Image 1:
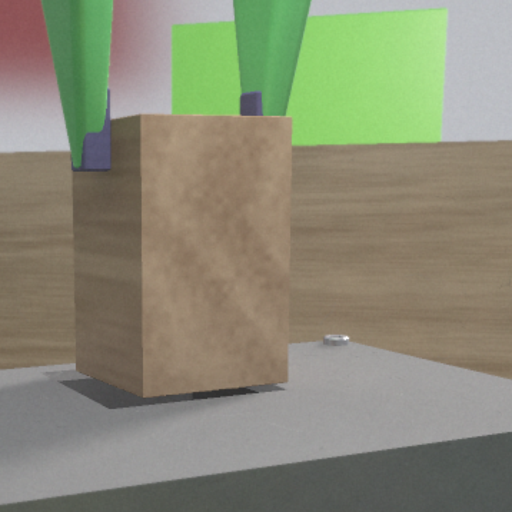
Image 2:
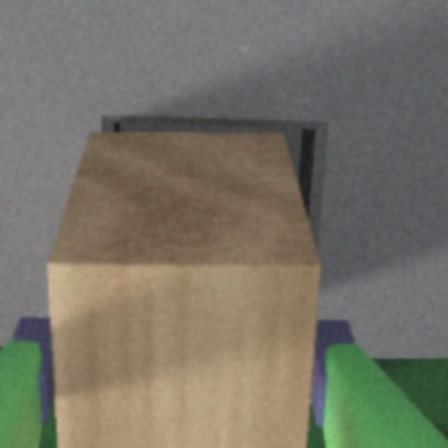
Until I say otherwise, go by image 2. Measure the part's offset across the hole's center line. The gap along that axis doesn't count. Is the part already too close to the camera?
Yes
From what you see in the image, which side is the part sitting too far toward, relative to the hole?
The left
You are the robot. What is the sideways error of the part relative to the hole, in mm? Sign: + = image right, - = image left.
-4.6 mm
